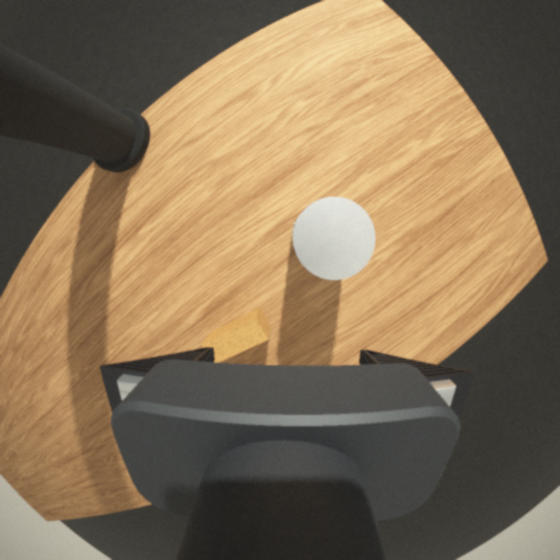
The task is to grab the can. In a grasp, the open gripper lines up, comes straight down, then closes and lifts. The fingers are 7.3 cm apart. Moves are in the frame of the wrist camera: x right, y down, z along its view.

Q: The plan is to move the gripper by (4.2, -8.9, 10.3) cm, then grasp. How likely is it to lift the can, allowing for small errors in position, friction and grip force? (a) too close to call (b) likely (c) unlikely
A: b

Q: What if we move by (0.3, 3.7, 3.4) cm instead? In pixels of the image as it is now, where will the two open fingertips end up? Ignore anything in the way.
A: (234, 394) and (347, 395)

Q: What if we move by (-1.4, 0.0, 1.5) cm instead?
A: (196, 345) and (327, 349)
